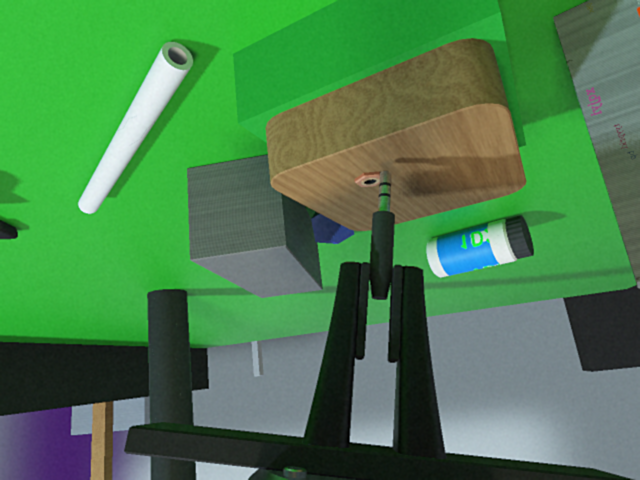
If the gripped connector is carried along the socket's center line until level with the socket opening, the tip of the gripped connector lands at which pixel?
(384, 164)
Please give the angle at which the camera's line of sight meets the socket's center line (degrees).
67
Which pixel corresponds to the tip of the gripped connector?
(385, 172)
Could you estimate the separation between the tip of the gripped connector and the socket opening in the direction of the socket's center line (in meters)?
0.0027
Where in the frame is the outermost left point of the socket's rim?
(364, 182)
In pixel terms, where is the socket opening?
(370, 181)
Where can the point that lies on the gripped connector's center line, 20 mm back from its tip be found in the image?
(382, 234)
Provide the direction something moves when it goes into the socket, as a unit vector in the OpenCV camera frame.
[-0.11, -0.95, 0.28]
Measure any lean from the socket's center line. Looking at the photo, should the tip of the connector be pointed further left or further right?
It should be pointed further left.
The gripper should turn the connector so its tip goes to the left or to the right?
So the tip goes to the left.
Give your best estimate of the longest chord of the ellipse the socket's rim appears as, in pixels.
13
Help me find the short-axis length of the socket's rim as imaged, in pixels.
5
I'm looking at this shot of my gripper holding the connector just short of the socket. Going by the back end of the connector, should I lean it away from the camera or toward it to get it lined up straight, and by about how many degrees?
Away from the camera, 5°
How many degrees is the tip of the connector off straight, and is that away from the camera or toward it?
5°, away from the camera
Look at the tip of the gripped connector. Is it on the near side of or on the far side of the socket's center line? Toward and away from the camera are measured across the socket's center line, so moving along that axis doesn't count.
near side
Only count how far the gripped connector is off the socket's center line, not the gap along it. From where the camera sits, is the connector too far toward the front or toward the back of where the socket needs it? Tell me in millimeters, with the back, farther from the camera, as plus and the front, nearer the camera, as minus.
-11.5 mm
